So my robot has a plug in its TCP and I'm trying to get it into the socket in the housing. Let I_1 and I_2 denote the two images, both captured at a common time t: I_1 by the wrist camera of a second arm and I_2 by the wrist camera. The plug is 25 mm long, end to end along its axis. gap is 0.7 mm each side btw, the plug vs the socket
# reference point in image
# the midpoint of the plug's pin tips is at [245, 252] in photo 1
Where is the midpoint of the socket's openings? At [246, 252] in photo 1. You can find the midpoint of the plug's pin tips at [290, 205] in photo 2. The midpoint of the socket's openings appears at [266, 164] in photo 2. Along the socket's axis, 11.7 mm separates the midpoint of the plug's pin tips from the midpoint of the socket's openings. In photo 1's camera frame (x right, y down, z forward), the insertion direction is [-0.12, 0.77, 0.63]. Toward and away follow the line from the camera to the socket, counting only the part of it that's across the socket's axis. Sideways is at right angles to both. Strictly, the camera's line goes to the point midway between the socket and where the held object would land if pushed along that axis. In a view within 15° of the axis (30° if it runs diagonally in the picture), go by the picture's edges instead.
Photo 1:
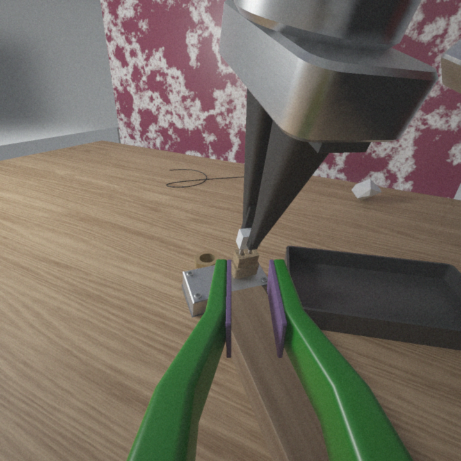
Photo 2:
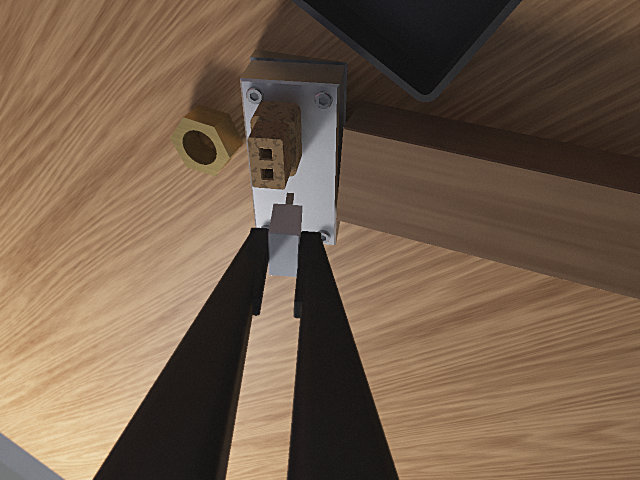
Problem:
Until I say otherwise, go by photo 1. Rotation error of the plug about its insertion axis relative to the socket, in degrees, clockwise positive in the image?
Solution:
+4
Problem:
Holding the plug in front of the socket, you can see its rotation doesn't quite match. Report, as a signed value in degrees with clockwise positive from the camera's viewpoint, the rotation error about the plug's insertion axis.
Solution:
+4 degrees
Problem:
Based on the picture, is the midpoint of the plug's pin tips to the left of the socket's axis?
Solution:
yes
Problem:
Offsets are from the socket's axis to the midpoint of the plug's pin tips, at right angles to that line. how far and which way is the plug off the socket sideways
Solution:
1.5 mm left
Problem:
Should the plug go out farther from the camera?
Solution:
Yes
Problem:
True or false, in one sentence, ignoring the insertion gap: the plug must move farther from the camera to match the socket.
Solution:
True, it must move farther from the camera.
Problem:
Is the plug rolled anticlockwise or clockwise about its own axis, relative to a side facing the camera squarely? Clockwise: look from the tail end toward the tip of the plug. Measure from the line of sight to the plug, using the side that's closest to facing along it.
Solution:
anticlockwise
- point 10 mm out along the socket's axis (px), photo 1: [248, 244]
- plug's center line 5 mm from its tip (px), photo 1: [246, 248]
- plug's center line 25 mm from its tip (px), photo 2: [283, 255]
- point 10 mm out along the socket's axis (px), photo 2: [260, 180]
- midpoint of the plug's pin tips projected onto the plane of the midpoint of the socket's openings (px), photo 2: [296, 186]
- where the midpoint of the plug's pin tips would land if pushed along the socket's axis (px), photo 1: [243, 262]
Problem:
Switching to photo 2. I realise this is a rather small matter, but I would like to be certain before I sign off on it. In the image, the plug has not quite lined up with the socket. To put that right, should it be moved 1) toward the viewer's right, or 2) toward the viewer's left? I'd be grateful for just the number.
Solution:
2
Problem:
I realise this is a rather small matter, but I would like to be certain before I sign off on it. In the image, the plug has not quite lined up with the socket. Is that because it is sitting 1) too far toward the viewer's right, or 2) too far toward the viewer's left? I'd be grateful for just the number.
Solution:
1
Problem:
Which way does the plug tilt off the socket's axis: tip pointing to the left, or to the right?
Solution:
left
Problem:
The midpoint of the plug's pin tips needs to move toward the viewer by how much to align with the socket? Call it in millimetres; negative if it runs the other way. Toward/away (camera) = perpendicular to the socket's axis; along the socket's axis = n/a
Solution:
+4.2
